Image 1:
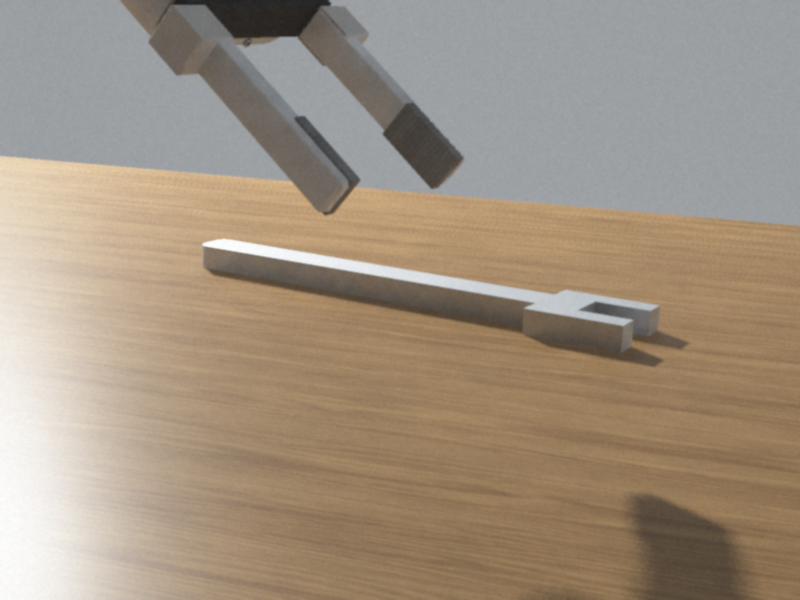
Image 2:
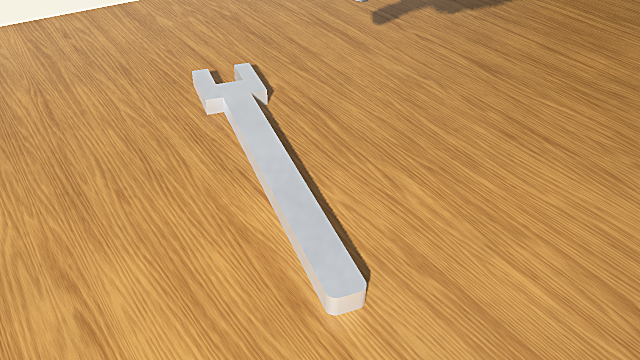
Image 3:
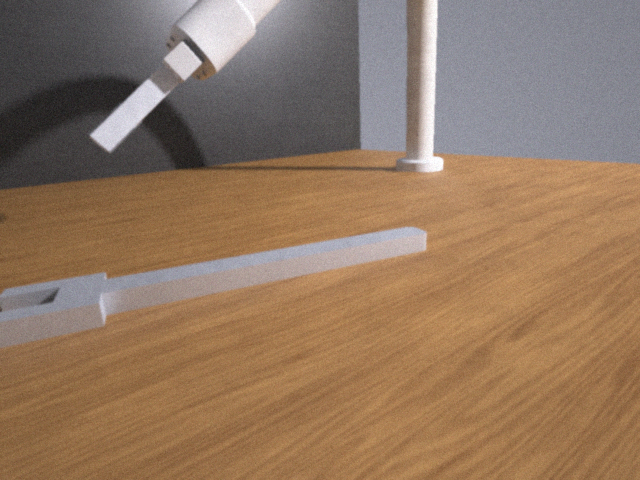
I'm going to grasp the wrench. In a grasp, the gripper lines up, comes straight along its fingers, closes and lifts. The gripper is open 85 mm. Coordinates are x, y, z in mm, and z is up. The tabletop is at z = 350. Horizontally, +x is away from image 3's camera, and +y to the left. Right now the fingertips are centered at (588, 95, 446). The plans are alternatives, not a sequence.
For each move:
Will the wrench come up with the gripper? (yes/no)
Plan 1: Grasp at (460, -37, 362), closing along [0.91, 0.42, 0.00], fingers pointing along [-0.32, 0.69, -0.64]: yes
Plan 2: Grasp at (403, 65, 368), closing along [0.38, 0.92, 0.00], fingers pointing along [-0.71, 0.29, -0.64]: no
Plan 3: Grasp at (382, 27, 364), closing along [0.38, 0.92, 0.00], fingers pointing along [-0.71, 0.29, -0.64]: no
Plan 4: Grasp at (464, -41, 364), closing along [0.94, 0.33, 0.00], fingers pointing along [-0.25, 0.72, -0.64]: yes
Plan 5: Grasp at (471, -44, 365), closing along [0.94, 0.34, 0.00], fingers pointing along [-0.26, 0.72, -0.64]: yes
